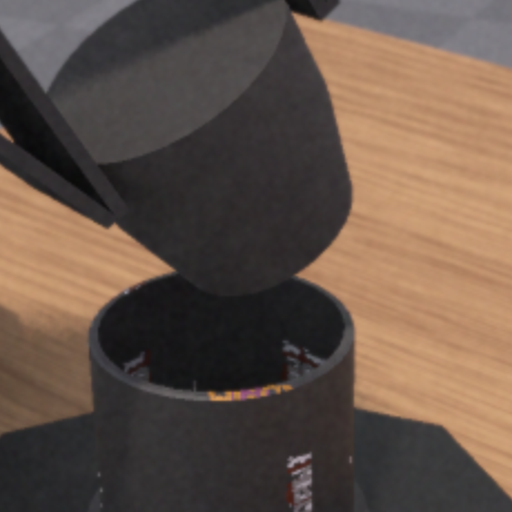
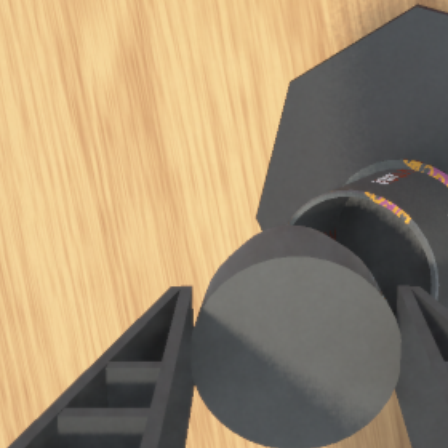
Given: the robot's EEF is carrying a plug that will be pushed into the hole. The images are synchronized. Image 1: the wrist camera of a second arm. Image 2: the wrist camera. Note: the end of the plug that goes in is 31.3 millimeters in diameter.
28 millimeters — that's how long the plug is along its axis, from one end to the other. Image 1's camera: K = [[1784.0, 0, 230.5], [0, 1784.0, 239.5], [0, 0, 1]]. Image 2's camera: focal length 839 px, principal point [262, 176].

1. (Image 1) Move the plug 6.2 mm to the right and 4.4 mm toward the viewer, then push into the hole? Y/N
No. That move goes the wrong way. Swing the plug's tail end 26° to the right and 14° away from the viewer, pivoting on its leading end. Shift the plug 6.2 mm to the left and 4.4 mm toward the viewer. Then slide it straight in.
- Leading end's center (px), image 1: [266, 224]
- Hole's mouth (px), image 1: [221, 326]
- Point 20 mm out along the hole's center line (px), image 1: [216, 186]
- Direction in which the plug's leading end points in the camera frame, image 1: [0.46, 0.67, 0.59]
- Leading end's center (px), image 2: [290, 286]
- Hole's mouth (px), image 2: [352, 276]
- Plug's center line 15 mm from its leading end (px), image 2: [292, 320]
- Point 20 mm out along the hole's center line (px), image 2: [309, 305]
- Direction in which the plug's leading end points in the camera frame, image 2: [0.00, -0.26, 0.97]
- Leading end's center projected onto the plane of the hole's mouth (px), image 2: [317, 269]
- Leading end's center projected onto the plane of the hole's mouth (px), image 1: [268, 308]
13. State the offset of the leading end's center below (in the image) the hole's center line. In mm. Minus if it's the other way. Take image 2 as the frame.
-0.2
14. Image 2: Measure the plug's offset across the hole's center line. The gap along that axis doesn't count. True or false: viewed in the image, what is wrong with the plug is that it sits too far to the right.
False
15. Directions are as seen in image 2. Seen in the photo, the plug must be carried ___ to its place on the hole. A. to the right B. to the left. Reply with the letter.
A
